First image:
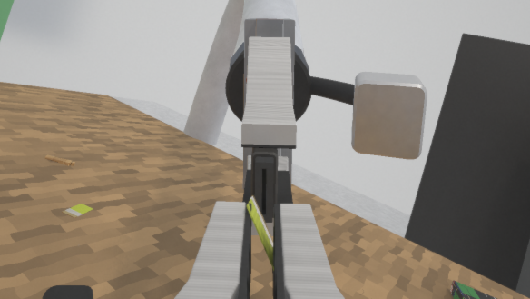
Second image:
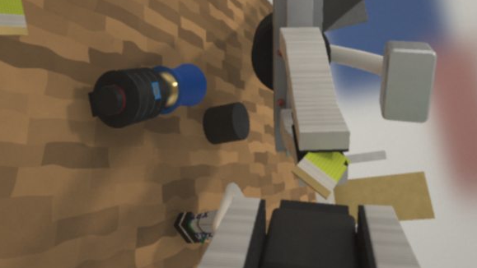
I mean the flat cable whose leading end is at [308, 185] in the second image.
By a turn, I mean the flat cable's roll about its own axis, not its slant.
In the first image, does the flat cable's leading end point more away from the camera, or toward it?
Away
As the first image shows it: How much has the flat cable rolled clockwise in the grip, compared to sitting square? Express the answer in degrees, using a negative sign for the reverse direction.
-26
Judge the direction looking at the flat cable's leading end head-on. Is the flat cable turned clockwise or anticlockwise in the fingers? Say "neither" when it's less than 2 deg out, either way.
Clockwise
